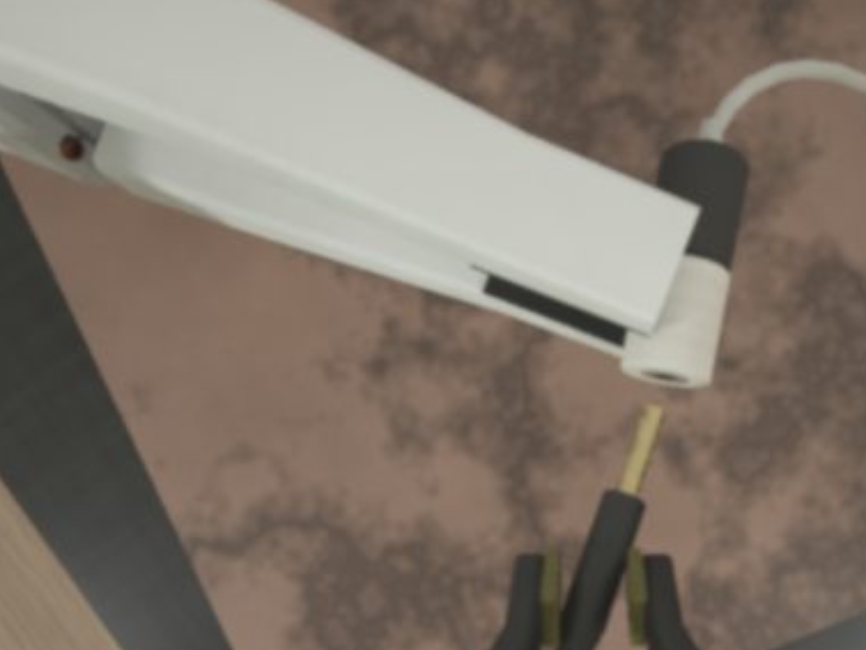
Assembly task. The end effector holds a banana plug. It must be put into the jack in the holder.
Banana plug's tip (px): [655, 407]
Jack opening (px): [664, 376]
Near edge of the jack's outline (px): [665, 374]
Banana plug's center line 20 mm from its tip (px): [620, 511]
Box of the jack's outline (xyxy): [652, 373, 677, 380]
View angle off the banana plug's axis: 62°
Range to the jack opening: 13.4 cm
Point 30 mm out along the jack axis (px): [633, 543]
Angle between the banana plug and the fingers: 42°
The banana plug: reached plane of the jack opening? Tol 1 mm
No
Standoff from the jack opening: 6.1 mm
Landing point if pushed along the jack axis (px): [662, 373]
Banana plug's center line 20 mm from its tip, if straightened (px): [634, 521]
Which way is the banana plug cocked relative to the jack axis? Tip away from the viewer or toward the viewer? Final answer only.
Away
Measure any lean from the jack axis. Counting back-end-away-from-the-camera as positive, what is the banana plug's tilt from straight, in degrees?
-21 degrees
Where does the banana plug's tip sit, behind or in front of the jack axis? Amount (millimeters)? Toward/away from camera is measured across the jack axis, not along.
Hard to tell from this view: probably between 11.0 mm in front and 1.0 mm in front. I'd look again from closer, or from another side.
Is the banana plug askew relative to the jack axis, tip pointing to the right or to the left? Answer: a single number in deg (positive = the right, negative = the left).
7
